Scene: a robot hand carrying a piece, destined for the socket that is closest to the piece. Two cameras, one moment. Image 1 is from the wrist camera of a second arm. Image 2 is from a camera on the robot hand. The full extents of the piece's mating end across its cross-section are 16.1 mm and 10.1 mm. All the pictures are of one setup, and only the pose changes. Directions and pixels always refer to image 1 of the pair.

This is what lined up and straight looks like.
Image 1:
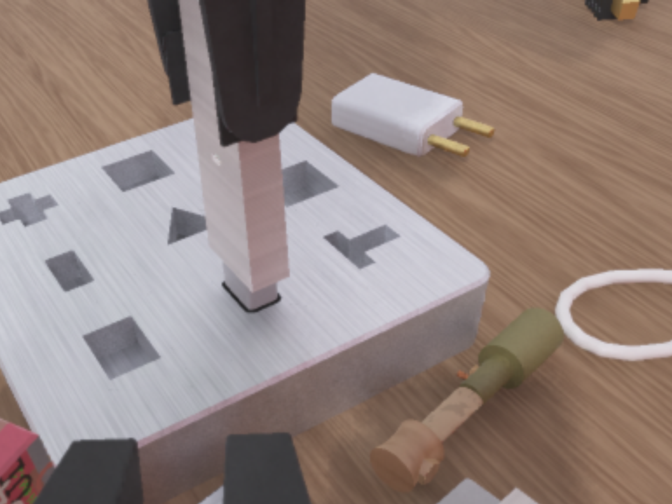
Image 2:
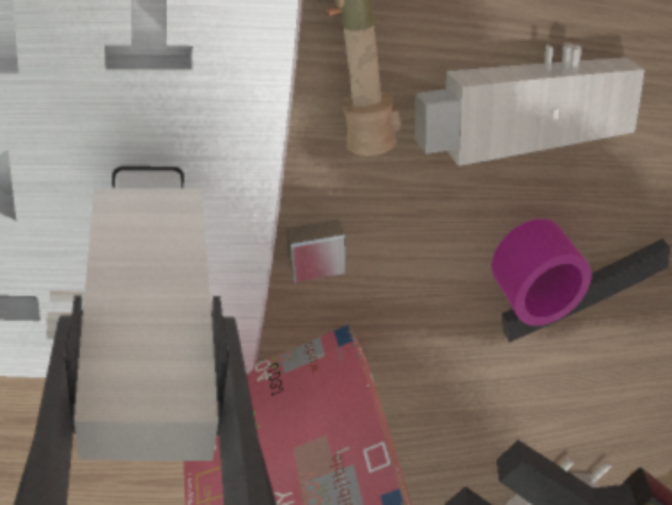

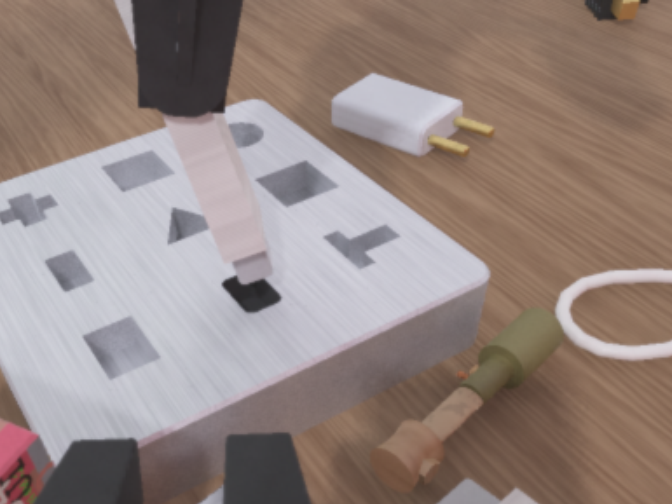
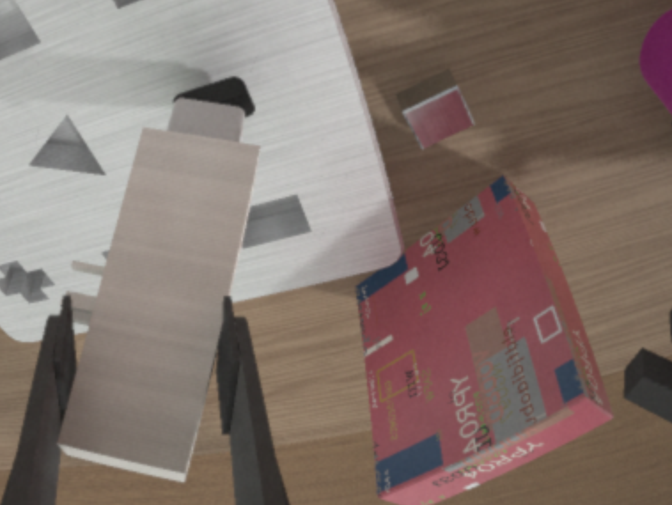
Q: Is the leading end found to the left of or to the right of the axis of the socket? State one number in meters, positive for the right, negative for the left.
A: +0.0020

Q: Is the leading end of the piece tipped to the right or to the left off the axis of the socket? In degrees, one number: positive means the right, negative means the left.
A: +15

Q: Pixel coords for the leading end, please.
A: [256, 266]

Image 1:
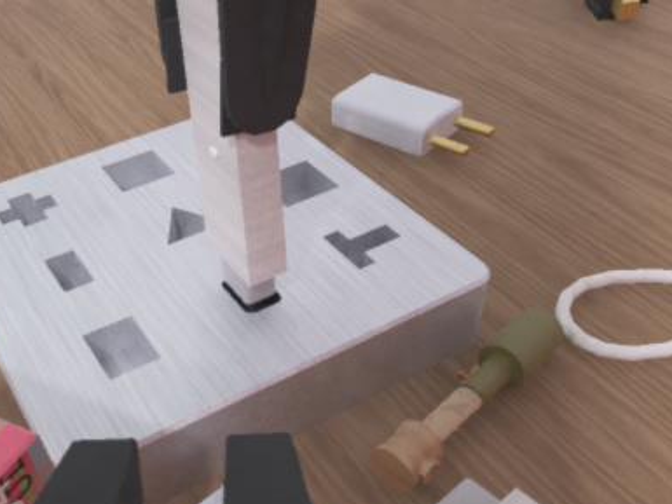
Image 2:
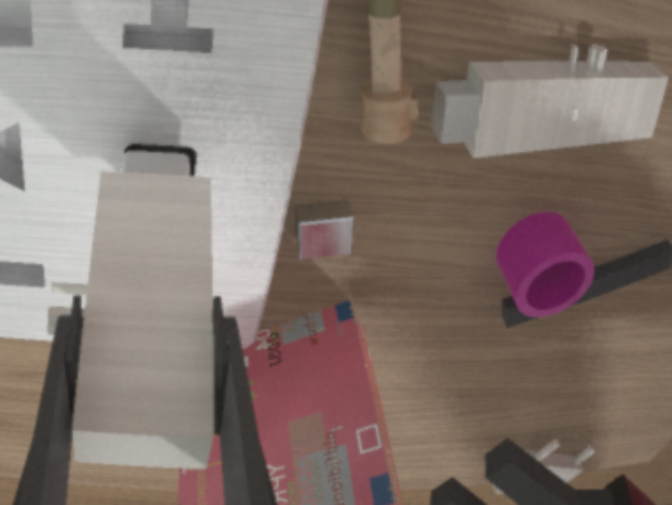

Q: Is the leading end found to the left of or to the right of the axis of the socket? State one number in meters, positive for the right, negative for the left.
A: -0.0005

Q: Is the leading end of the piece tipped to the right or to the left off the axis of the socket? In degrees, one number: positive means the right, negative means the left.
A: 0

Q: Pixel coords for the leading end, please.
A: [249, 285]

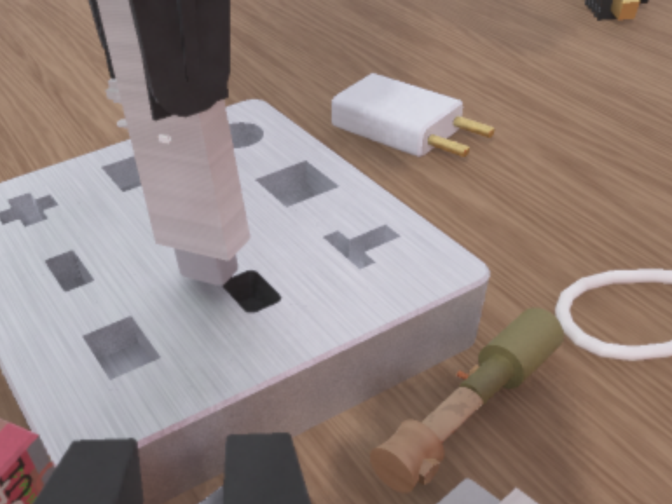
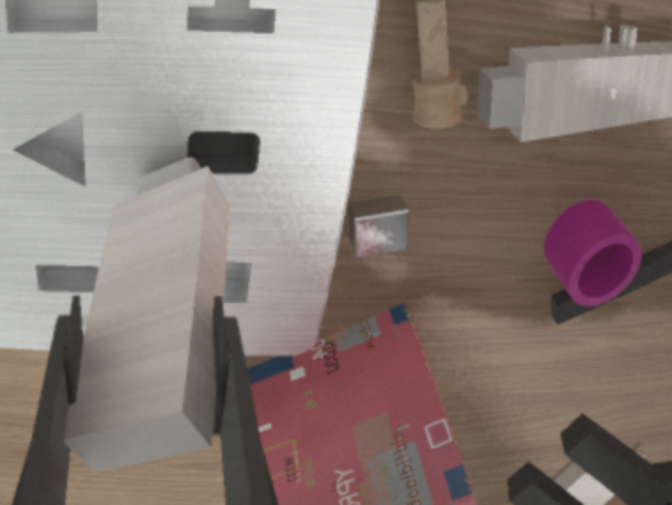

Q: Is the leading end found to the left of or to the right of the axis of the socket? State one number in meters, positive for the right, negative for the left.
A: -0.0115

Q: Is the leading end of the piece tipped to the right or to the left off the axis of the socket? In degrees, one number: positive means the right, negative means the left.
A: +3

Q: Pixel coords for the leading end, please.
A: [209, 271]

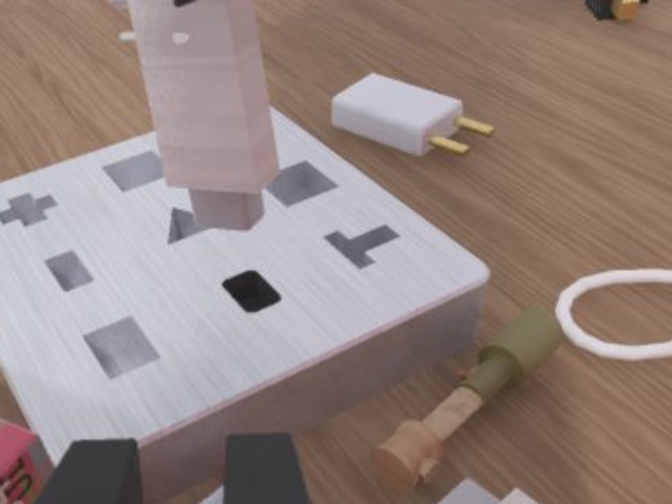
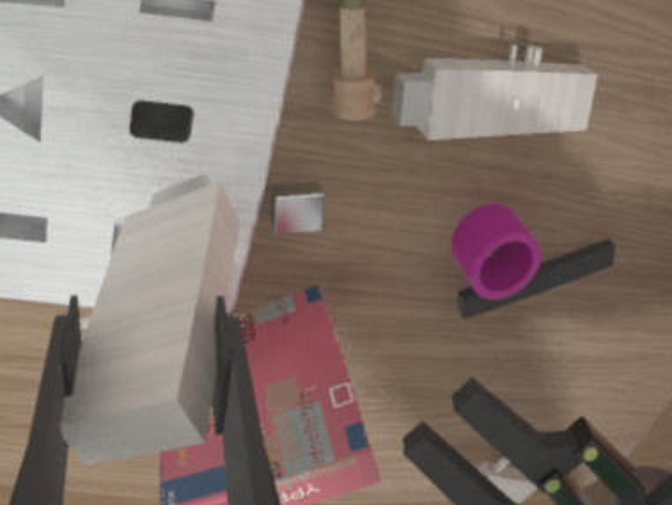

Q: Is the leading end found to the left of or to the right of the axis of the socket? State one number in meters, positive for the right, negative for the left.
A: -0.0035

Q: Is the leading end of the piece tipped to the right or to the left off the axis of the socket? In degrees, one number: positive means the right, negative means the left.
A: +4

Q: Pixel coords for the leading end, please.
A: [230, 220]
